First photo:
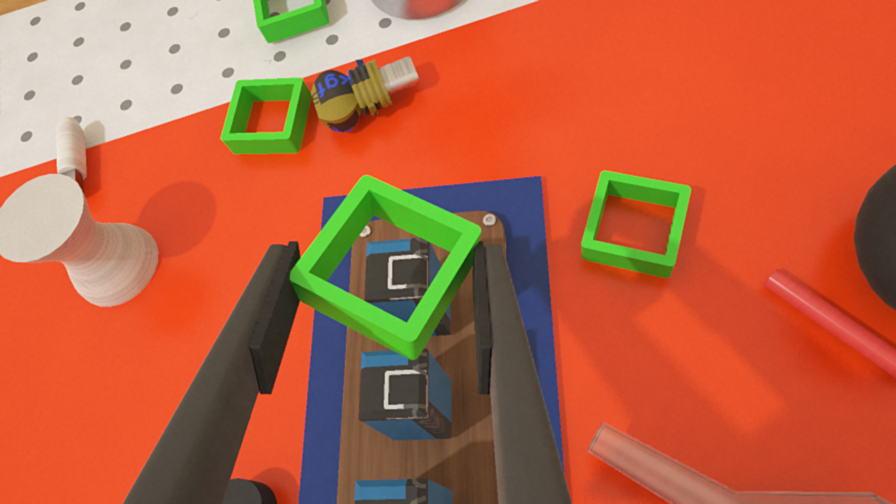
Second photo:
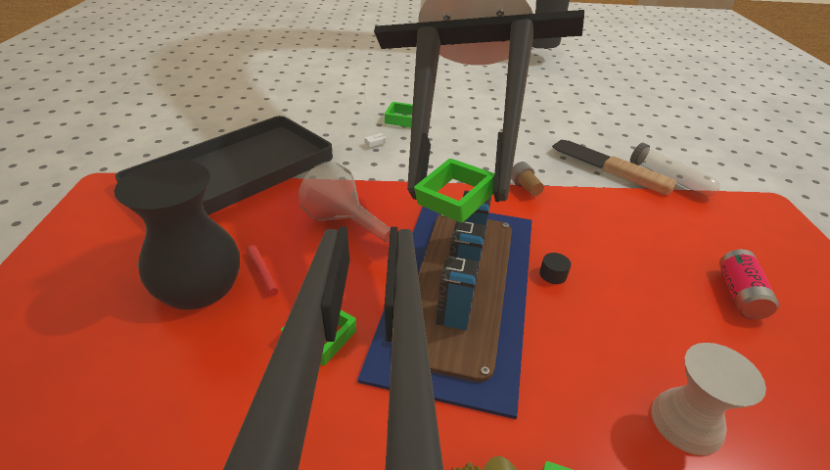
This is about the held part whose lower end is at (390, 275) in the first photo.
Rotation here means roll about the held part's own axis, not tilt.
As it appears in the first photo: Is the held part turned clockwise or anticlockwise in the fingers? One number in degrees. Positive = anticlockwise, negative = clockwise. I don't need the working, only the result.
-29
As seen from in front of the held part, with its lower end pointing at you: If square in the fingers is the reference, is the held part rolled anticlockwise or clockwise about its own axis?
anticlockwise
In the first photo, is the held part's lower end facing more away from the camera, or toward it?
away
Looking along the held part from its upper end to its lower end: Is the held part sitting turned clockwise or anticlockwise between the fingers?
clockwise
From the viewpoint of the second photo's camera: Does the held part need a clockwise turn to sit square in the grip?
no
